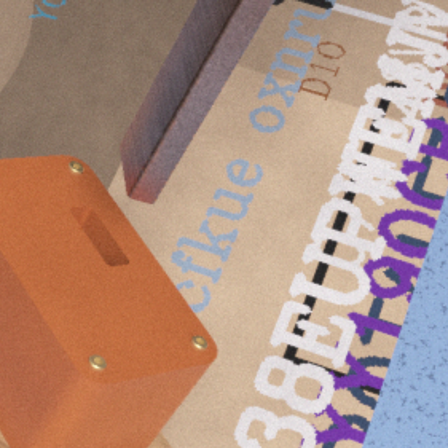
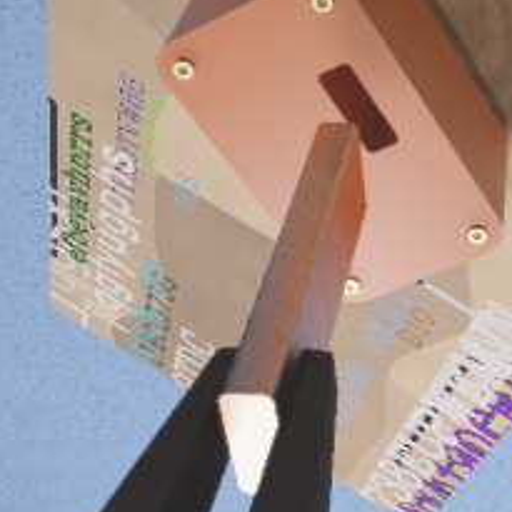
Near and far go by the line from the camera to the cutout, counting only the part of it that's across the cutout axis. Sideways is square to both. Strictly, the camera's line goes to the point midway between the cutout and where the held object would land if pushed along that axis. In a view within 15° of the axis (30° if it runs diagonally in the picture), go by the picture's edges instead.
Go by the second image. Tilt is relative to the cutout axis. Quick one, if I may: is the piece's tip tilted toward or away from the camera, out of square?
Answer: Toward
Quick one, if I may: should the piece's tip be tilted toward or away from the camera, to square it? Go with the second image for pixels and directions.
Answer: Away
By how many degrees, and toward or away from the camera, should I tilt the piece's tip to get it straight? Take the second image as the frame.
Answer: 2 degrees, away from the camera.
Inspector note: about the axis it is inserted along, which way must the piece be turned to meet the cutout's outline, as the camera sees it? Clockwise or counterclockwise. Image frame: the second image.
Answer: counterclockwise
